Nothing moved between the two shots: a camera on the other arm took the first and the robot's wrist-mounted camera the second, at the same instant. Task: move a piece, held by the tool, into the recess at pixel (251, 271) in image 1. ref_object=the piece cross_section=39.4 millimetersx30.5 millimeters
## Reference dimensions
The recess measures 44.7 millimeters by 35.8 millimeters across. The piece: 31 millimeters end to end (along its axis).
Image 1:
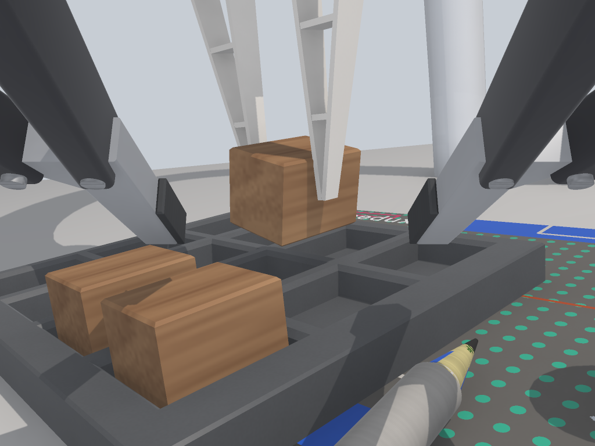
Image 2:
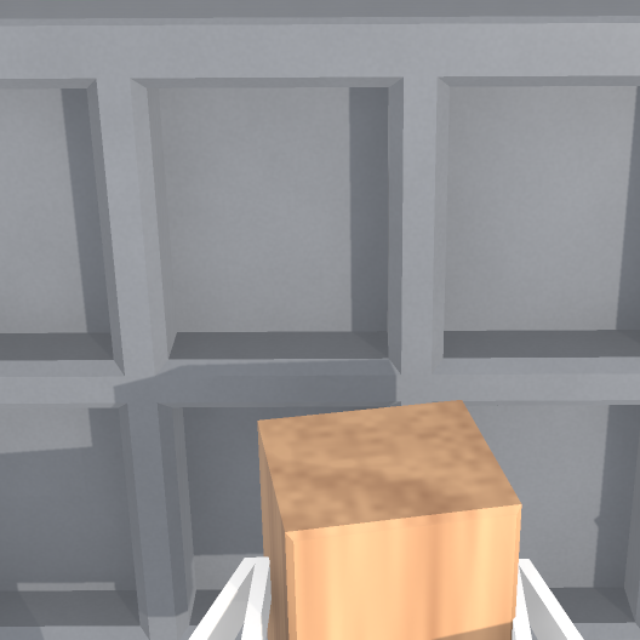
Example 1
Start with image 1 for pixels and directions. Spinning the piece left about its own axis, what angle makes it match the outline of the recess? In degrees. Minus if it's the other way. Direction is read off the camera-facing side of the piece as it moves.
0

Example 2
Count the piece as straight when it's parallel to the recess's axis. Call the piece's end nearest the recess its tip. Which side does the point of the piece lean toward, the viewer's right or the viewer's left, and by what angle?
The viewer's left, 7°

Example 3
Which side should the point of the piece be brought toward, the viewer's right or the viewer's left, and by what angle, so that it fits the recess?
The viewer's right, 7°

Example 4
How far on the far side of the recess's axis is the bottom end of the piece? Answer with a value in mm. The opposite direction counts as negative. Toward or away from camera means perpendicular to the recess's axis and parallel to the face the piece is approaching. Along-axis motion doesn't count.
-2.0

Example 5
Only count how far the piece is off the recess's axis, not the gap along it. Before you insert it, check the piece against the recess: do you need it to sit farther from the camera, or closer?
Farther

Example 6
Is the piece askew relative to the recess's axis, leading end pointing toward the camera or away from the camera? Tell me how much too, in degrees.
Away, 9 deg

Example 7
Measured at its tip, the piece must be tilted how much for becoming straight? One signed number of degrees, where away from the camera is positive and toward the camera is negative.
-9°
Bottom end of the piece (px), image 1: [293, 223]
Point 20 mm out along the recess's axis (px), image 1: [245, 223]
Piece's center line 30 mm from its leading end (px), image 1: [295, 149]
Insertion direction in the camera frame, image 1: [0.10, 0.97, 0.22]
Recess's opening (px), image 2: [283, 527]
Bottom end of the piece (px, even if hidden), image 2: [360, 519]
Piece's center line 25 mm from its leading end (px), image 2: [396, 621]
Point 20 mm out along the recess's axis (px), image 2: [276, 600]
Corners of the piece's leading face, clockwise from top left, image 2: [263, 422], [454, 402], [448, 607], [272, 630]
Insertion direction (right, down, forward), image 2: [-0.01, -0.41, 0.91]
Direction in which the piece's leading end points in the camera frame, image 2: [-0.20, -0.40, 0.89]
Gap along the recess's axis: 17.9 mm
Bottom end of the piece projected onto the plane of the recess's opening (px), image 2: [360, 459]
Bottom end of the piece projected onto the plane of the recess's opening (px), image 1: [298, 266]

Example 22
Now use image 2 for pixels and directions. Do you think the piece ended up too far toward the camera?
Yes
